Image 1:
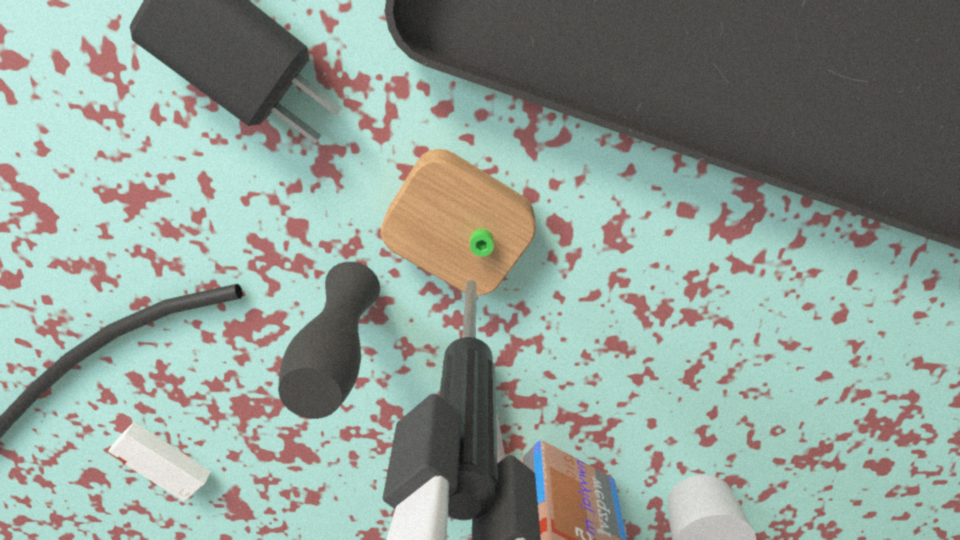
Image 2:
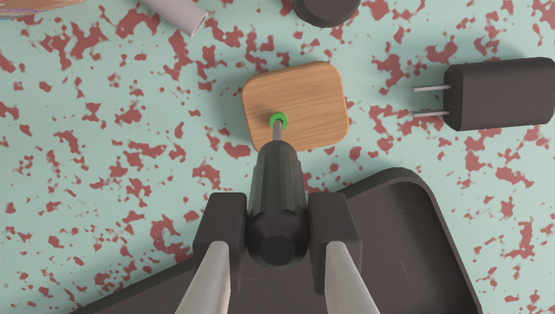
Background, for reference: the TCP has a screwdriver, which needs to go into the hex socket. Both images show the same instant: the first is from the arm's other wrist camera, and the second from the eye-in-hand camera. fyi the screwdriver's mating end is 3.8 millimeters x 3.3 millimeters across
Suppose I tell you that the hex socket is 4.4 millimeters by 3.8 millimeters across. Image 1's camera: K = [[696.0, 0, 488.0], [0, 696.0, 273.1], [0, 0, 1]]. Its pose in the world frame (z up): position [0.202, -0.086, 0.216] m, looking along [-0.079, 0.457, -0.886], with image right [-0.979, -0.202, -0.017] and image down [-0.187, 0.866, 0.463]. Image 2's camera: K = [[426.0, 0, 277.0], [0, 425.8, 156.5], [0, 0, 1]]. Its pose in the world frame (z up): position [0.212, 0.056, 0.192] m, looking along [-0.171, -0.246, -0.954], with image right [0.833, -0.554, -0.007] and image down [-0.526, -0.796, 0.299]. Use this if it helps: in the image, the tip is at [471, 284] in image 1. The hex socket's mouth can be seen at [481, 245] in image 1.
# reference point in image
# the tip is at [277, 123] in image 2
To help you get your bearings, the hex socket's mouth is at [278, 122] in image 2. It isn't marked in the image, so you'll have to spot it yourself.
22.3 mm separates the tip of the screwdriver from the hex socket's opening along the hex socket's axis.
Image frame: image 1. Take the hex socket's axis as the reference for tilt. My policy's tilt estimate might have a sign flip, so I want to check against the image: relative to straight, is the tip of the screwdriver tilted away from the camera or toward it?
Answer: The tip is tilted away from the camera.
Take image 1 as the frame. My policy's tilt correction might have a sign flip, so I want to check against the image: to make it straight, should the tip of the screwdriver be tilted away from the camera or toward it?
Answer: The tip should be tilted toward the camera.
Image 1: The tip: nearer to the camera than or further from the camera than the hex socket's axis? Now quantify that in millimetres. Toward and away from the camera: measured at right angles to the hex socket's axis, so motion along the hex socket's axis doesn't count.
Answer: further, 3.7 mm
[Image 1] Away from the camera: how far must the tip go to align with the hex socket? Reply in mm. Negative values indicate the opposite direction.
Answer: -3.7
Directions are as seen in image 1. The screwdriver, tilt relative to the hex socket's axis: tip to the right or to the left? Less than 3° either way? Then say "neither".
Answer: neither
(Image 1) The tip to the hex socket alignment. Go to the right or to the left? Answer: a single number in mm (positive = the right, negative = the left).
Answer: 2.7
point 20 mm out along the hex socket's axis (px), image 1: [480, 271]
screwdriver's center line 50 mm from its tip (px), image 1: [468, 368]
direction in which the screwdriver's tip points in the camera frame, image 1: [-0.01, -0.43, 0.90]
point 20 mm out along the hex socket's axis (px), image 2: [278, 132]
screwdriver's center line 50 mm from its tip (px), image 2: [277, 165]
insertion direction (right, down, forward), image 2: [0.01, -0.30, 0.95]
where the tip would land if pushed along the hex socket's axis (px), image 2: [277, 113]
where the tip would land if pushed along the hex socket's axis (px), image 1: [473, 254]
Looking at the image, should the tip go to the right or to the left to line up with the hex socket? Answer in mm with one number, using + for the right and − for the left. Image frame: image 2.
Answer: 0.4
